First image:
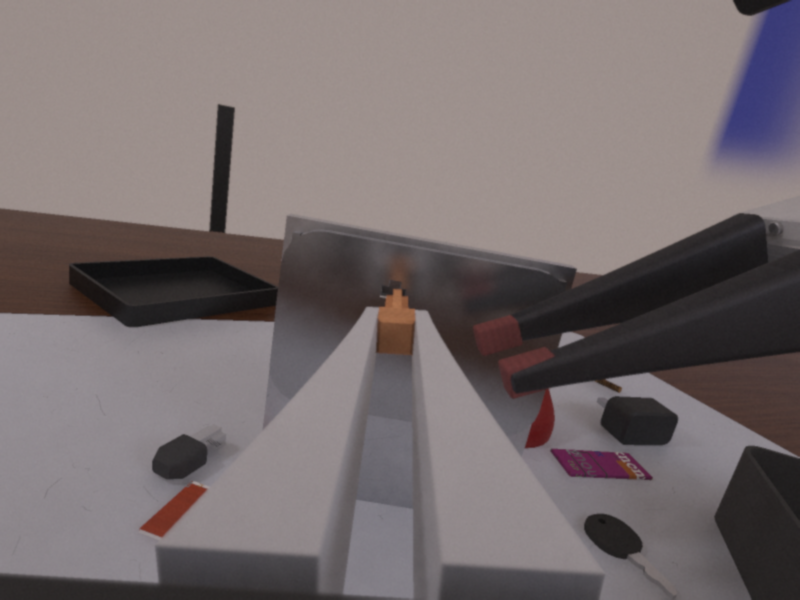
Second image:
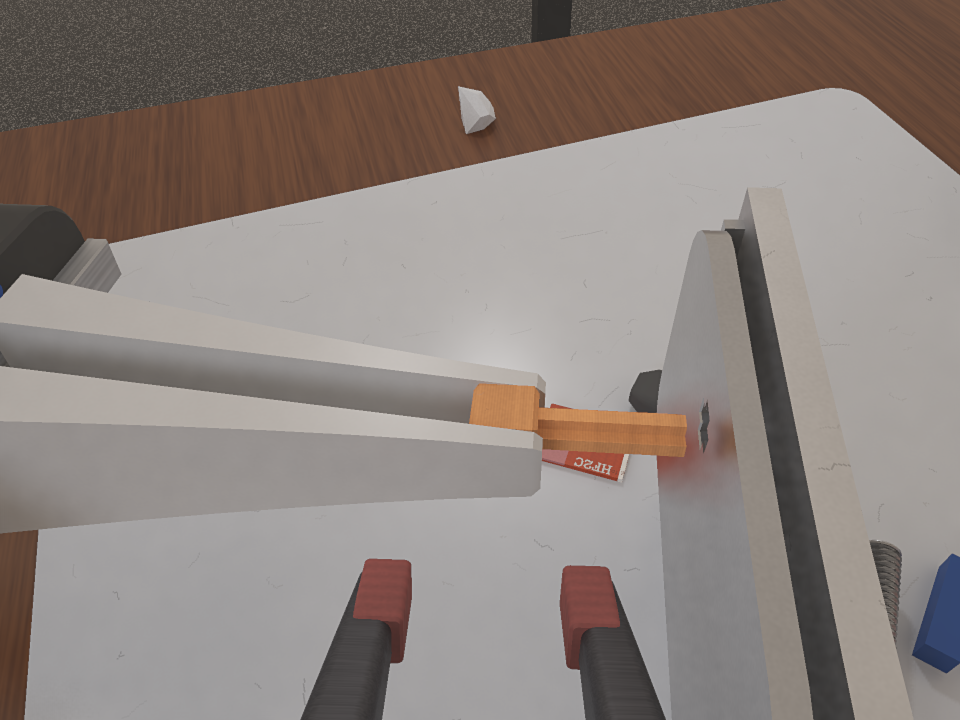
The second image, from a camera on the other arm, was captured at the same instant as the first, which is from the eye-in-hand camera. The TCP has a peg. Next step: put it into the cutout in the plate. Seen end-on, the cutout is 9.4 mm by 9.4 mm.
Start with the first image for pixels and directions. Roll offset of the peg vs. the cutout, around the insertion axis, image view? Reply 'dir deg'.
ccw 6.6
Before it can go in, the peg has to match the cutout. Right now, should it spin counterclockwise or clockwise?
clockwise
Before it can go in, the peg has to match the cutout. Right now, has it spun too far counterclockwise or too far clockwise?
counterclockwise
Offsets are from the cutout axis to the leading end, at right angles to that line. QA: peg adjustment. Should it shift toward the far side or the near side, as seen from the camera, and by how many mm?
Near side, 1.5 mm
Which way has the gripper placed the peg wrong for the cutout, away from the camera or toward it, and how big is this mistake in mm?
Away from the camera, 1.5 mm.
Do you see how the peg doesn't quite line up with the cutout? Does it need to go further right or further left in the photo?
It needs to go further left.
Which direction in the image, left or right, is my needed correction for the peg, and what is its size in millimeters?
Left, 1.6 mm
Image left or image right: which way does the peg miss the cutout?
Image right
